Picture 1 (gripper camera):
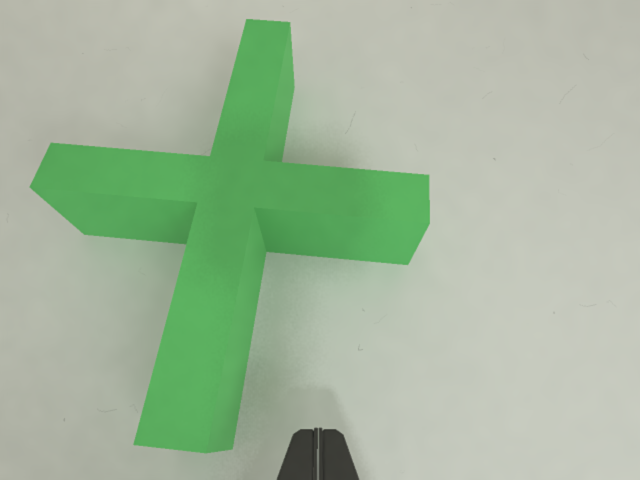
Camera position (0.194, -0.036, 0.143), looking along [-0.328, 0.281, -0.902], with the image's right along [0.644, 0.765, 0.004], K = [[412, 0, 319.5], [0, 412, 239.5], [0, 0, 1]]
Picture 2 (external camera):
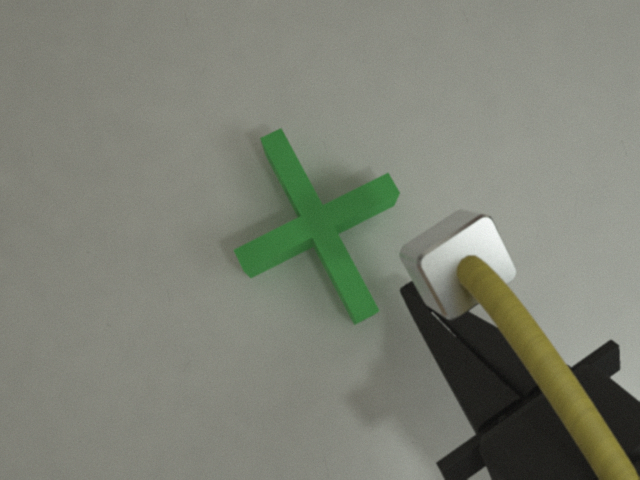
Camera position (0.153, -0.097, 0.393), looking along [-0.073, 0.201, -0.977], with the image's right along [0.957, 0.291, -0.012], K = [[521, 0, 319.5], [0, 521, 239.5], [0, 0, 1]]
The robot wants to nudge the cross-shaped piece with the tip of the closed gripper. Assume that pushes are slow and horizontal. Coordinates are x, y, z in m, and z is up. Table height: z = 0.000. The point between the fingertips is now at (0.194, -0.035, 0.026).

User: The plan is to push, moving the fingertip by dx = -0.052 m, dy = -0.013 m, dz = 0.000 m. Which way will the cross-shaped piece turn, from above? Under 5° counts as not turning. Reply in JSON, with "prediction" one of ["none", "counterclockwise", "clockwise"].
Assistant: {"prediction": "clockwise"}

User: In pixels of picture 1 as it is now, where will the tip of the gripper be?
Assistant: (168, 315)

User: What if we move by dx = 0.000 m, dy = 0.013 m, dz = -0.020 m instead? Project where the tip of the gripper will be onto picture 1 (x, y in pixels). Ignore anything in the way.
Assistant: (351, 405)

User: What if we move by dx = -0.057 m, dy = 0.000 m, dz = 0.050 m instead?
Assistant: (126, 183)
